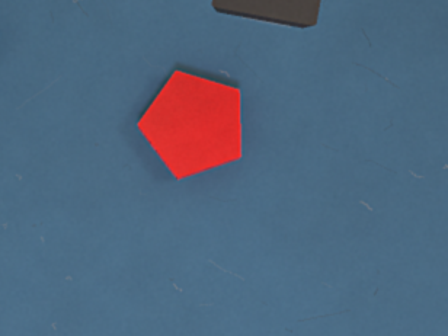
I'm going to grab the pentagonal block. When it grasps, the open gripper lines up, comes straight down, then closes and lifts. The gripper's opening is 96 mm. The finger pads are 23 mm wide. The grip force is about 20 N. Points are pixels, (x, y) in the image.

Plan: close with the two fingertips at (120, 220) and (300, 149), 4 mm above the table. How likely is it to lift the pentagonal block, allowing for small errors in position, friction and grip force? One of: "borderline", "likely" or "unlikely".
borderline
